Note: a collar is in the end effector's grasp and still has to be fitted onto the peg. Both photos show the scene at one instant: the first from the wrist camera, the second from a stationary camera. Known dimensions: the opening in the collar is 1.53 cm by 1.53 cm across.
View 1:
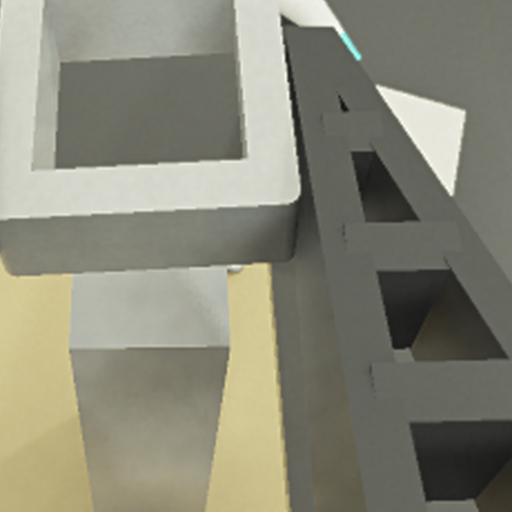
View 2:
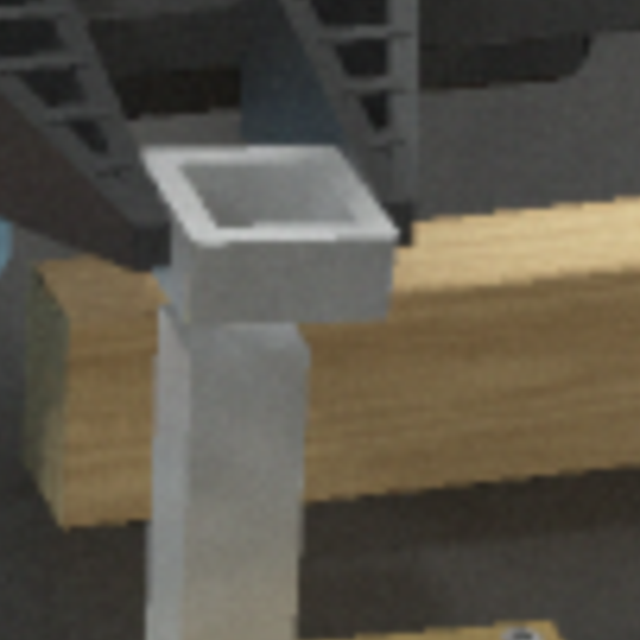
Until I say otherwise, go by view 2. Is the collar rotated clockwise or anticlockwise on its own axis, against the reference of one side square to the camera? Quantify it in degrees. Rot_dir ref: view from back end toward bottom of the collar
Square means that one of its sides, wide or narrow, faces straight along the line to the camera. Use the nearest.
20° anticlockwise
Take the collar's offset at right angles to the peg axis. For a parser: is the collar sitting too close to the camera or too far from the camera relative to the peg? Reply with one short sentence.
It is too close to the camera.
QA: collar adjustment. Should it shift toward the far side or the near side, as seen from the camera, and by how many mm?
Far side, 6 mm
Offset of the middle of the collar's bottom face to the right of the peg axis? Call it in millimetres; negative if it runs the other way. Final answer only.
2
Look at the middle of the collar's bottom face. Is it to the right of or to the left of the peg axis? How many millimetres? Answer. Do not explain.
2 mm right
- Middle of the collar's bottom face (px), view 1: (148, 137)
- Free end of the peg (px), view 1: (149, 266)
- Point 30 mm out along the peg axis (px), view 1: (150, 72)
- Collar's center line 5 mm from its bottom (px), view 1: (143, 105)
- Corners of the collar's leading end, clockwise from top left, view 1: (23, 31), (270, 18), (297, 263), (2, 279)
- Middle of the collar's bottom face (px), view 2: (256, 277)
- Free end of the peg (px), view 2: (233, 326)
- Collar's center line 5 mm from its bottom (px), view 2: (261, 235)
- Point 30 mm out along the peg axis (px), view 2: (244, 77)
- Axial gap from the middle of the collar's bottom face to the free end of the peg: 10 mm
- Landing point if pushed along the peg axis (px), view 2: (252, 355)
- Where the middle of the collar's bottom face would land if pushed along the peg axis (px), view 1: (148, 190)
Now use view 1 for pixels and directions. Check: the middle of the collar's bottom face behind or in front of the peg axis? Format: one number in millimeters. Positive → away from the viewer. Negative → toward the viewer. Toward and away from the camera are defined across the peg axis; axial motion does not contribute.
7
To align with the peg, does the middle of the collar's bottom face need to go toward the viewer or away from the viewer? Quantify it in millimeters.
7 mm toward
